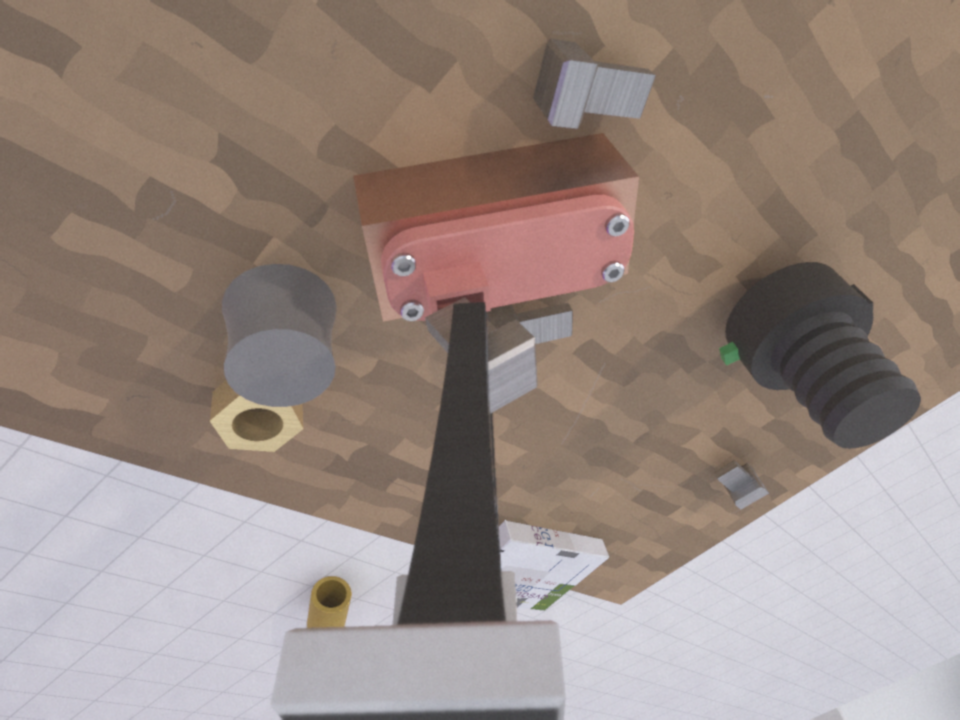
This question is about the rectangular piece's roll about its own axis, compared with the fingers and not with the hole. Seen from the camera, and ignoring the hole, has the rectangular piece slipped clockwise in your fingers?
No
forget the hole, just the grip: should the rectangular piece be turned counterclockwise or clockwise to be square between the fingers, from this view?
clockwise
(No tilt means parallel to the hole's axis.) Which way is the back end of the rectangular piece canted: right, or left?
It's canted right.
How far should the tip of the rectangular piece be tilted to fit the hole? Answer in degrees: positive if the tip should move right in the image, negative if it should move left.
+19°
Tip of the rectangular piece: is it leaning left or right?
Left.
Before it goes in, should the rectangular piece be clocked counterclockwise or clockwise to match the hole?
clockwise
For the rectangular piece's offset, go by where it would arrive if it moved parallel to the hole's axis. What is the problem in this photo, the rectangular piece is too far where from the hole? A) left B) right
A
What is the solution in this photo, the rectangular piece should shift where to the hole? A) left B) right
B
